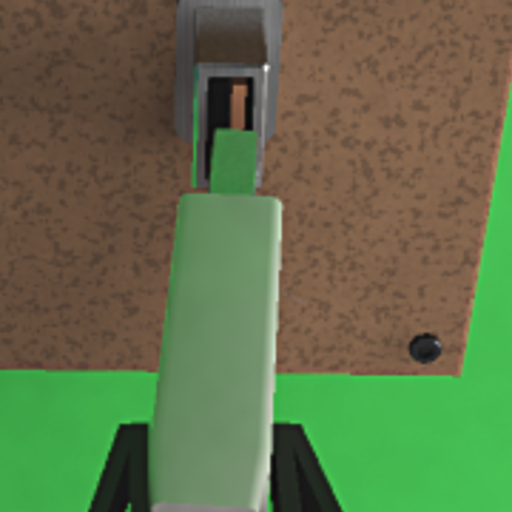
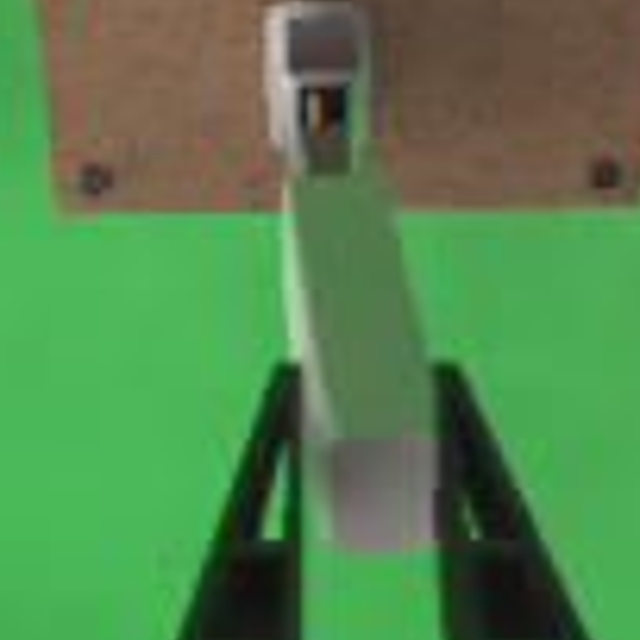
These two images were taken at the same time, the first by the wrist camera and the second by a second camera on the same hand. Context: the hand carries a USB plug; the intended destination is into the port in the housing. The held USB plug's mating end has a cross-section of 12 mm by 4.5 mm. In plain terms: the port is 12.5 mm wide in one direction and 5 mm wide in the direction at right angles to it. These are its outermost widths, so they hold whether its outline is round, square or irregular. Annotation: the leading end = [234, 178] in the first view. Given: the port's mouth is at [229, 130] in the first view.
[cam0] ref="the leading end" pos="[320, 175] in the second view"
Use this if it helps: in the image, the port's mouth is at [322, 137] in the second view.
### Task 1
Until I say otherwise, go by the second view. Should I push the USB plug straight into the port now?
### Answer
Not yet. Swing the USB plug's tail end 3.8° left and 2.8° away from the camera, pivoting on its leading end. Move the USB plug 0.6 mm away from the camera. Then slide it straight in.
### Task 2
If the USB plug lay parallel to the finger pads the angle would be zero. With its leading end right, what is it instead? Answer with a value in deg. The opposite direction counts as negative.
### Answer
-4.9
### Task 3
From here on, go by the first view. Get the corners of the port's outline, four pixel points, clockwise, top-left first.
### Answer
[207, 76], [255, 76], [250, 181], [204, 180]
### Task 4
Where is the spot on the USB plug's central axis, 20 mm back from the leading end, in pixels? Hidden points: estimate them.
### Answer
[224, 303]
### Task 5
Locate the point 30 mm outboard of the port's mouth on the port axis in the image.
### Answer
[234, 298]
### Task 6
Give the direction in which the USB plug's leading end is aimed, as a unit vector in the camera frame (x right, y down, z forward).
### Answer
[0.09, -0.72, 0.69]
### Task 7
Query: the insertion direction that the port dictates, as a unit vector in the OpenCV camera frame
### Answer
[0.02, -0.68, 0.73]
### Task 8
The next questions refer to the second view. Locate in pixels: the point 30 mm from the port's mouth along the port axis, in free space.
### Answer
[332, 301]
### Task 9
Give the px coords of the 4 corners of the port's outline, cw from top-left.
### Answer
[299, 85], [346, 85], [344, 186], [299, 186]
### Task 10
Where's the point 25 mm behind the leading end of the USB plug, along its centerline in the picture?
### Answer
[346, 308]
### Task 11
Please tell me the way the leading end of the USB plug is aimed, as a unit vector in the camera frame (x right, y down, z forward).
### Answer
[-0.09, -0.61, 0.79]
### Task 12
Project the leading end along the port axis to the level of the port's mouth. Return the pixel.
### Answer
[318, 132]
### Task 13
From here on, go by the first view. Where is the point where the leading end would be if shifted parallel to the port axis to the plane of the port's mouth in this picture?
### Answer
[233, 134]
